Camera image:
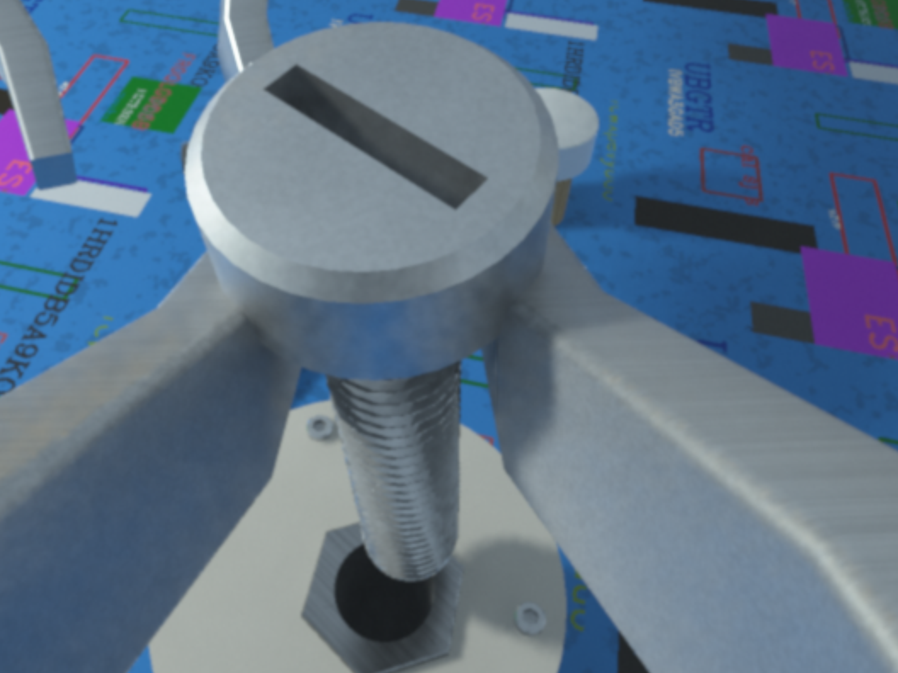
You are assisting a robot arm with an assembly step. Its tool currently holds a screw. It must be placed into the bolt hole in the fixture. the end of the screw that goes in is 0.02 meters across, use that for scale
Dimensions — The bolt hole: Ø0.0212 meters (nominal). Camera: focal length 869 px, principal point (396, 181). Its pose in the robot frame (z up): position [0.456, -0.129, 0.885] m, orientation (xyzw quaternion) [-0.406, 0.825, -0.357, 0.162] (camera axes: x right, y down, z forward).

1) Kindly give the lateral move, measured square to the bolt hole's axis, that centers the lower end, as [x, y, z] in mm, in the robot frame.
[-2.3, 8.5, 0.0]
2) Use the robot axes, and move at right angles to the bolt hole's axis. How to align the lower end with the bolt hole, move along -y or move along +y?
+y
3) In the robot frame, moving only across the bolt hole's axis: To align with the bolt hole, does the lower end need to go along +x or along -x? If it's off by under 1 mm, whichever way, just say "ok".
-x
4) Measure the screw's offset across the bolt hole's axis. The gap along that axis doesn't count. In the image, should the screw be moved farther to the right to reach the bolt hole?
No
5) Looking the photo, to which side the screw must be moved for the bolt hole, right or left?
Left
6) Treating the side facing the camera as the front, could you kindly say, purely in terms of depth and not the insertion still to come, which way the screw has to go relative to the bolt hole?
Toward the front
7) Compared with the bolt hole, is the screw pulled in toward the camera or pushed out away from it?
Pushed out
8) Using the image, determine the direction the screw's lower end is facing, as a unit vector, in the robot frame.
[0.04, -0.12, -0.99]
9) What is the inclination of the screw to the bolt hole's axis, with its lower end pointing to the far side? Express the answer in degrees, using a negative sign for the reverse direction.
6
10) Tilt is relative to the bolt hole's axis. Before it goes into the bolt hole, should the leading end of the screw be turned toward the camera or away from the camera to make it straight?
toward
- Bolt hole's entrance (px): (384, 588)
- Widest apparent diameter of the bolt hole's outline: 104 px
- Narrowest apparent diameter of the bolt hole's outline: 100 px
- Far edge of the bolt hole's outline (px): (387, 538)
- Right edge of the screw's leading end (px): (454, 535)
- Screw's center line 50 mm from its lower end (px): (400, 431)
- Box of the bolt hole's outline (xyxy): [334, 538, 434, 642]
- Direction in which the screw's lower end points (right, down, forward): [0.05, 0.64, 0.77]
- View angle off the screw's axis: 18°
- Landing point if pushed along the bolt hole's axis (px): (408, 555)
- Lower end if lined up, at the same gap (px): (385, 567)
